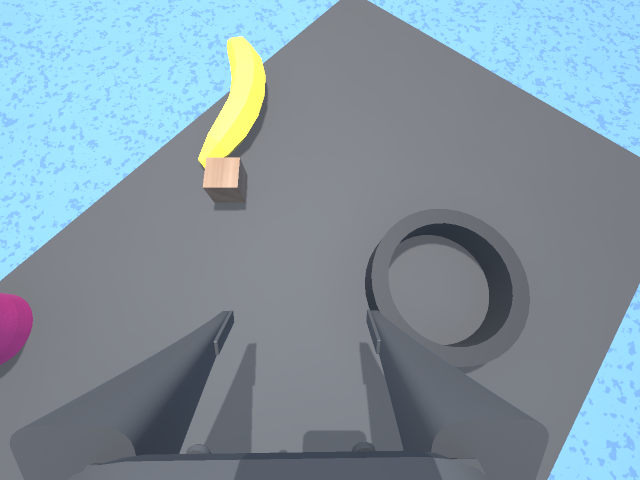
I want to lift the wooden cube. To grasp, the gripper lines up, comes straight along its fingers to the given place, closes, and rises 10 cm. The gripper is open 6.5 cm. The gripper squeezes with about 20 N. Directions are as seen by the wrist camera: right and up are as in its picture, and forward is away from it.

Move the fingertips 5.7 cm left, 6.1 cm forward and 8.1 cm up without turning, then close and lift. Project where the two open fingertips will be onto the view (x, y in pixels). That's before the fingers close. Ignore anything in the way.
(180, 177) and (272, 177)

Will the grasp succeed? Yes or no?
Yes

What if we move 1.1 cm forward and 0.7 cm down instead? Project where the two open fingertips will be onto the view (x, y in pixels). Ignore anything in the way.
(240, 323) and (363, 322)

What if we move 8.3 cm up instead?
(233, 146) and (366, 147)

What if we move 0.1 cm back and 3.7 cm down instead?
(233, 394) and (367, 392)

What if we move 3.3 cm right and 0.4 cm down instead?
(300, 323) and (432, 322)

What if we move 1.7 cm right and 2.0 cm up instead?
(269, 275) and (401, 275)

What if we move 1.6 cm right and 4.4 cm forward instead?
(279, 297) and (379, 297)

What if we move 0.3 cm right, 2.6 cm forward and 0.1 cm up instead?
(252, 301) and (363, 301)
